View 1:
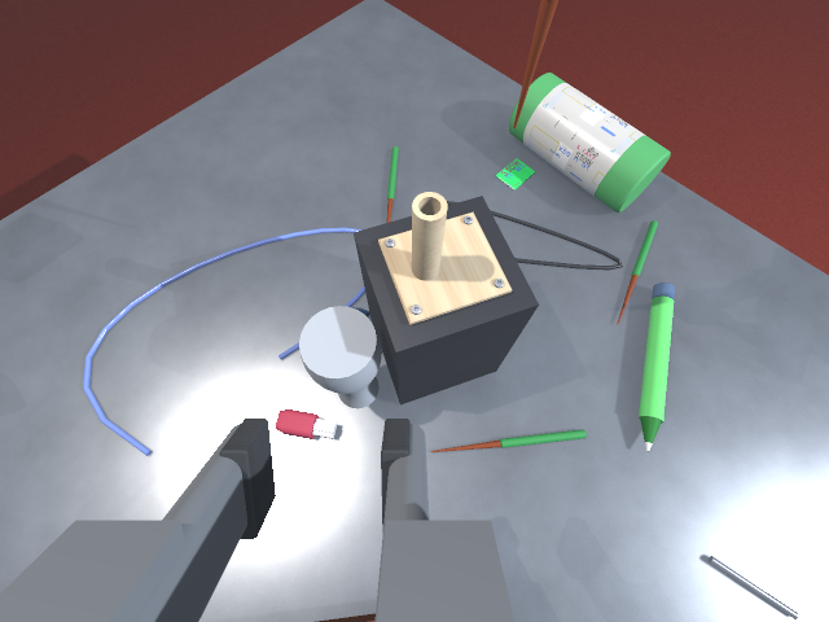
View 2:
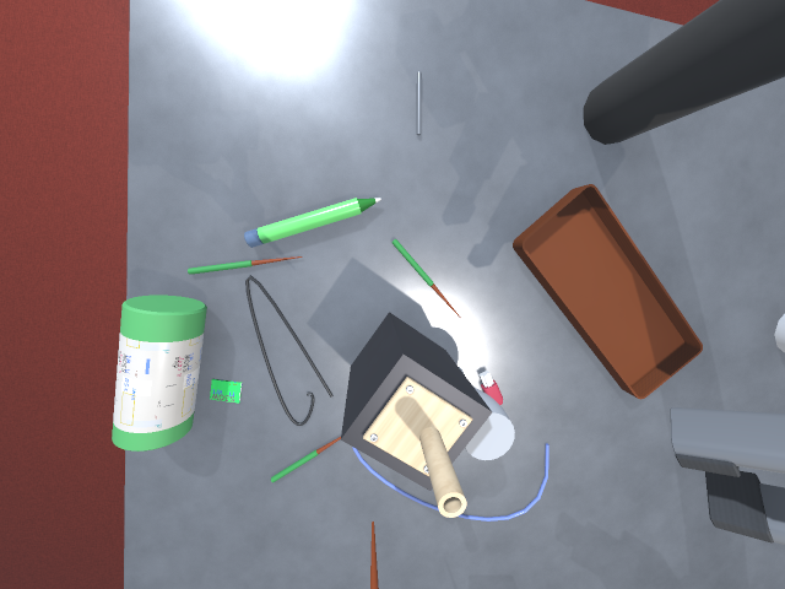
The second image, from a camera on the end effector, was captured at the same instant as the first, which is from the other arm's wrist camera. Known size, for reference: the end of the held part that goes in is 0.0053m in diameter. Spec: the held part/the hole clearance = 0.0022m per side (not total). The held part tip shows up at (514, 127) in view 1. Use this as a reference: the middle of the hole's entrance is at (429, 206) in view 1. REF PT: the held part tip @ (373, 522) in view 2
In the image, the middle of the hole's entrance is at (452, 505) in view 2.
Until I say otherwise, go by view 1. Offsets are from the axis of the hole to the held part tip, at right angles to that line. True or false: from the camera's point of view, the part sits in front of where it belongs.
False
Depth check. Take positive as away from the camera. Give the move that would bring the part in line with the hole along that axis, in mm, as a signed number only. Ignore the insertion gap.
-32.8
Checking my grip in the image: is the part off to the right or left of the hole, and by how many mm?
Right, 29.2 mm
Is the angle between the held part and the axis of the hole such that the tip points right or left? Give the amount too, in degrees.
0°
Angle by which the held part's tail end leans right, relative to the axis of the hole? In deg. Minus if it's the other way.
0
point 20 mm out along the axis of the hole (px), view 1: (432, 173)
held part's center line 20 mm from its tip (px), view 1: (526, 85)
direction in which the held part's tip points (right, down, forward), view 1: [-0.01, 0.41, 0.91]
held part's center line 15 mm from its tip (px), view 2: (373, 559)
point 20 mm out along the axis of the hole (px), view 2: (465, 544)
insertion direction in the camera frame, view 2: [-0.07, -0.16, 0.98]
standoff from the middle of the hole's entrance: 18.0 mm
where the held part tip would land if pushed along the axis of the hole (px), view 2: (372, 487)
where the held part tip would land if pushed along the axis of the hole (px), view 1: (505, 159)
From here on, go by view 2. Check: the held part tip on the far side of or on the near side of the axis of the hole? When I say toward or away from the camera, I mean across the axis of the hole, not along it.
near side
